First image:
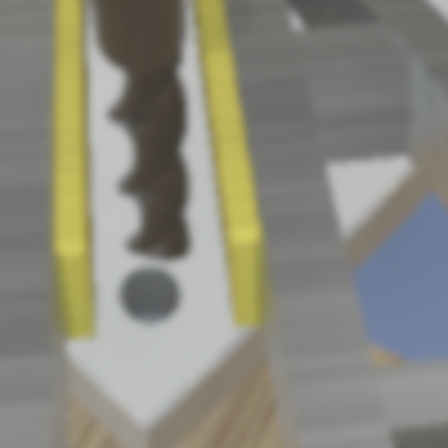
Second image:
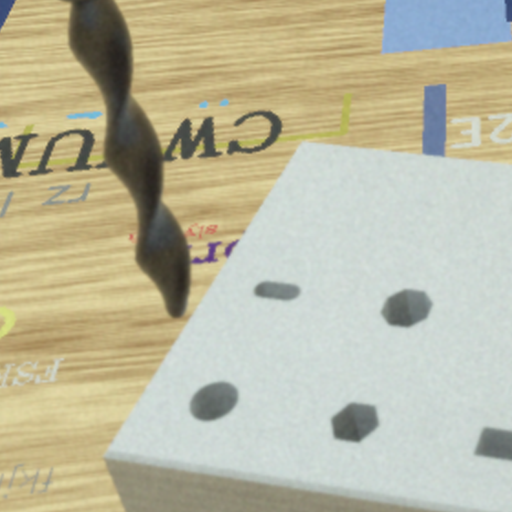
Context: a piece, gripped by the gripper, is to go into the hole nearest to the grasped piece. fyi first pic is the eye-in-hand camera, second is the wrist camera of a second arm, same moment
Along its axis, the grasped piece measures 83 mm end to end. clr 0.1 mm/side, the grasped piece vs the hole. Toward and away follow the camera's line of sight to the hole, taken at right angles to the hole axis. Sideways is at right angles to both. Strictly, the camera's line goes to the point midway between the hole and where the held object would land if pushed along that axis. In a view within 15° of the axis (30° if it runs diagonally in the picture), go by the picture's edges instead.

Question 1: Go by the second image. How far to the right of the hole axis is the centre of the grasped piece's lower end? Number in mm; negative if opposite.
-0.6

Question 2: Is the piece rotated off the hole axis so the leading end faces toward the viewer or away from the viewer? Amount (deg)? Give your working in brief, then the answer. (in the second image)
If it were straight, the piece would be seen about 47° from end-on
It's seen about 48° from end-on
Its top leans 48 - 47 = 1° away from the viewer, so its leading end points toward the viewer
Final answer: Toward, 1°

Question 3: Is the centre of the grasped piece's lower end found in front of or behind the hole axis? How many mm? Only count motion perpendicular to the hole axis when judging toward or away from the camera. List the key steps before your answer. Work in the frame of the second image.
The second image: leading end at (176, 301), hole at (214, 401)
The first image: leading end at (158, 246), hole at (149, 294)
Let g be the gap along the axis, d the offset away from the second image's camera, and s the offset to the right in the second image
s ≈ -0.6 mm
In the second image it looks 13.1 mm out along the axis: 0.68 g + 0.73 d = 13.1
In the first image it looks 0.9 mm across the axis (right is positive): -0.99 d + 0.13 s = 0.9
Solving: g = 20.3 mm, d = -1.0 mm
Final answer: In front, 1.0 mm

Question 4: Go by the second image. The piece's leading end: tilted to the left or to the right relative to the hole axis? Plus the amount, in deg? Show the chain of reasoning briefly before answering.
Leading end at (176, 301)
30 mm back along its center line: (119, 107)
If it were straight, that would be at (114, 113)
The difference has a component of 6.3 px to the right
At about 9.68 px/mm, that's 6.3 / 9.68 = 0.7 mm
Its top leans asin(0.7 / 30) = 1° that way, so its leading end points to the left
Final answer: Left, 1°

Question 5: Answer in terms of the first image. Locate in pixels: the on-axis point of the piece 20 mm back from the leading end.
(151, 170)

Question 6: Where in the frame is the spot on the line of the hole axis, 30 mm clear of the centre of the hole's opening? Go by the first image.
(147, 207)

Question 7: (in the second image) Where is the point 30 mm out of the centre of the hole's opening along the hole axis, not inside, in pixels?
(161, 238)

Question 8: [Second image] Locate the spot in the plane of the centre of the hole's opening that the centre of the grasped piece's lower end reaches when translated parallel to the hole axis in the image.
(211, 408)

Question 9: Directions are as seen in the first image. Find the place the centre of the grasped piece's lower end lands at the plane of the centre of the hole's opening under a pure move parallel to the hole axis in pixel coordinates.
(158, 301)

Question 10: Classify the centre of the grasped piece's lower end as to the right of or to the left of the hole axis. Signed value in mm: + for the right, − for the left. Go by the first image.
+0.9

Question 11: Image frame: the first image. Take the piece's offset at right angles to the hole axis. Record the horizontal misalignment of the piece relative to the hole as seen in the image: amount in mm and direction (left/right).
0.9 mm right
